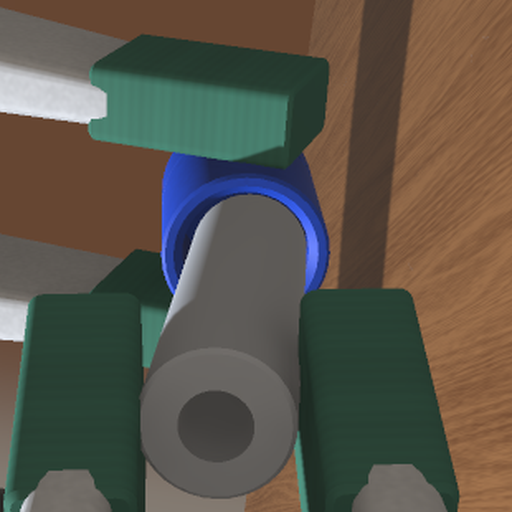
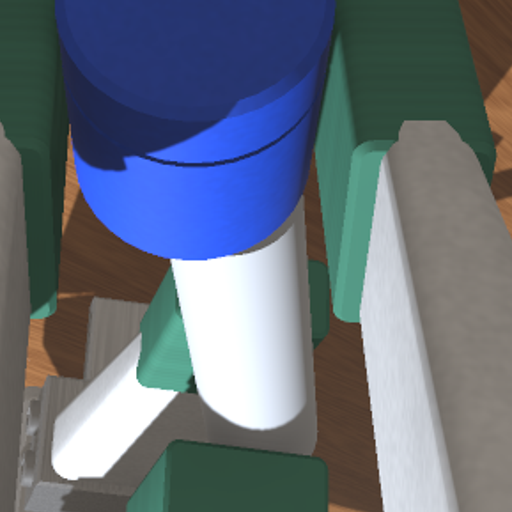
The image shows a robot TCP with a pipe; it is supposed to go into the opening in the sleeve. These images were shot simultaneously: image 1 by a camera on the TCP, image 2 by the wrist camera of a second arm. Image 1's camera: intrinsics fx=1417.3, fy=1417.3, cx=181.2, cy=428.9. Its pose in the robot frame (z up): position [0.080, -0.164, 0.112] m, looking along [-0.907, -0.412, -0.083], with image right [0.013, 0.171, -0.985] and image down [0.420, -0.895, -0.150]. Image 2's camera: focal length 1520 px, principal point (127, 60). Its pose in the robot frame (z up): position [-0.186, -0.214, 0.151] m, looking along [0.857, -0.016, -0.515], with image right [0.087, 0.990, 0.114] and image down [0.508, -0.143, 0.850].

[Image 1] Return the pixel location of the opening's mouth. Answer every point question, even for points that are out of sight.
(245, 256)

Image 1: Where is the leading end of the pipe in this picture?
(249, 250)

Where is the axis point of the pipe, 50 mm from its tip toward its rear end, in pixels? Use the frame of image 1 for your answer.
(216, 423)

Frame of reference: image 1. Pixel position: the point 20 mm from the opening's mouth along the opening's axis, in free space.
(255, 327)

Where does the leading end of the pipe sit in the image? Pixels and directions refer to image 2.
(230, 192)

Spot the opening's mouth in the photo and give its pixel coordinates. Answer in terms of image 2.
(192, 153)

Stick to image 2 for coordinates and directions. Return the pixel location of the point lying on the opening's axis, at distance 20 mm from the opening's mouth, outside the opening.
(190, 251)

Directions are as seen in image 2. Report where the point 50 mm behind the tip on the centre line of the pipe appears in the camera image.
(261, 428)

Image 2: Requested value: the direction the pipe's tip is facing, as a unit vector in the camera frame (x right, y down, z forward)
[-0.12, -0.60, -0.79]

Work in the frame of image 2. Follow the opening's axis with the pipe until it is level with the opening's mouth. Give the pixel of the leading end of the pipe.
(233, 155)

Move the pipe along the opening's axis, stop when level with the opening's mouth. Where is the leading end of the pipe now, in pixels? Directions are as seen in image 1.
(246, 228)

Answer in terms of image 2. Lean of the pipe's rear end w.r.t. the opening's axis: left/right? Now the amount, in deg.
right, 6 deg

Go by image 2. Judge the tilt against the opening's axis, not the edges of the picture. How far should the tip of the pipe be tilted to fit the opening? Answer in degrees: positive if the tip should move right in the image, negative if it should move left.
+6°

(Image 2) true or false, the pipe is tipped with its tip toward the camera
false

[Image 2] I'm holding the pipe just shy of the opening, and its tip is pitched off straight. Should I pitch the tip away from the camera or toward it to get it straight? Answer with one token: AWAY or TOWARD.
TOWARD

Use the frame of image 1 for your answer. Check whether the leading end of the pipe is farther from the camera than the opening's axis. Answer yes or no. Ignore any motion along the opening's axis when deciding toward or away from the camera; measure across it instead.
no

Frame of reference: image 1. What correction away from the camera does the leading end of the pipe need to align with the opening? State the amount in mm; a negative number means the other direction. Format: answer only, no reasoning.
3
